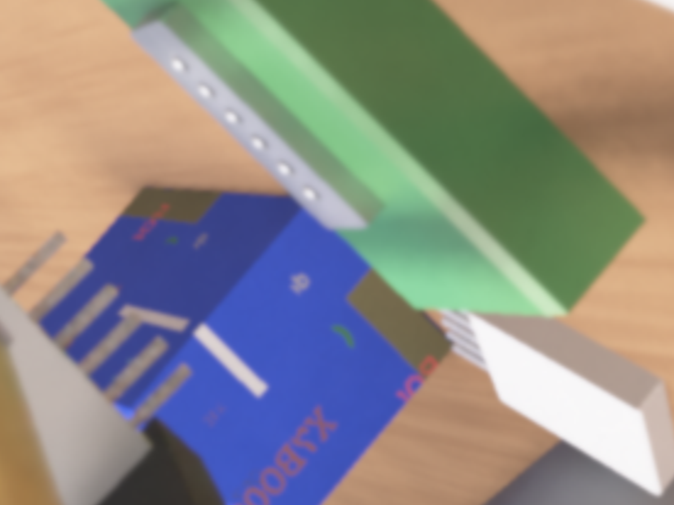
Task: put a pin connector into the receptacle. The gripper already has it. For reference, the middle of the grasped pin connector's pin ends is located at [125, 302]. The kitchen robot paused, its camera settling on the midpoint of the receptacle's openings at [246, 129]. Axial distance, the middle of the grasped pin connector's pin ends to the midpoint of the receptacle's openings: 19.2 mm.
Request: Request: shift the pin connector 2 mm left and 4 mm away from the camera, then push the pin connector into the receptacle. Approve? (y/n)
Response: No. That move goes the wrong way. Tilt the pin connector's rear end 4 degrees right, pivoting on its tip. Shift the pin connector 2 mm left and 4 mm towards the camera. Then push it straight in.
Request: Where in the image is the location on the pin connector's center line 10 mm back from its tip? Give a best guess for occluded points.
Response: [51, 377]
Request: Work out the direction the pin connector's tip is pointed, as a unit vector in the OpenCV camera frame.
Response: [0.70, -0.70, 0.12]
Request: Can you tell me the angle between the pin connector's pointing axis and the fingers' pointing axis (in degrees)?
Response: 75 degrees
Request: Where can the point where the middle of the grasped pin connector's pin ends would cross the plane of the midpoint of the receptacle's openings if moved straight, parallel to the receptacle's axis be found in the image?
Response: [256, 151]
